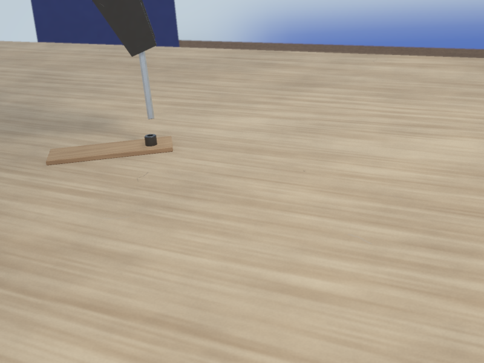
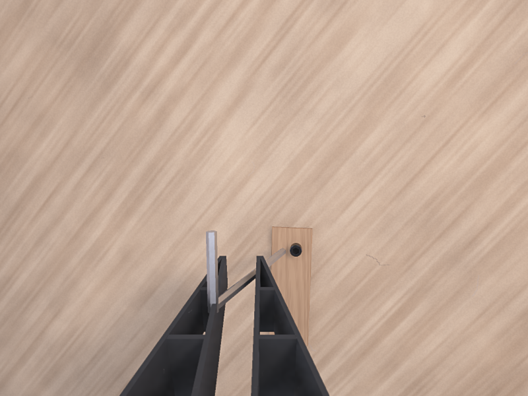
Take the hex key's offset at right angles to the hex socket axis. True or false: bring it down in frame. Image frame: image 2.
True

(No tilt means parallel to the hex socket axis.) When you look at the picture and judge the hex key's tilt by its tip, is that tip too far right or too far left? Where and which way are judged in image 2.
The tip is too far right.

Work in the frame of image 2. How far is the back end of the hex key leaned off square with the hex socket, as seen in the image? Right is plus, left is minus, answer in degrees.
-15°

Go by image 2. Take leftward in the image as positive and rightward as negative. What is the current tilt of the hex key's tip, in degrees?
-15°

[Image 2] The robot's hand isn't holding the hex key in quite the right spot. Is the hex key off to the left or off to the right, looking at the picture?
It's off to the left.
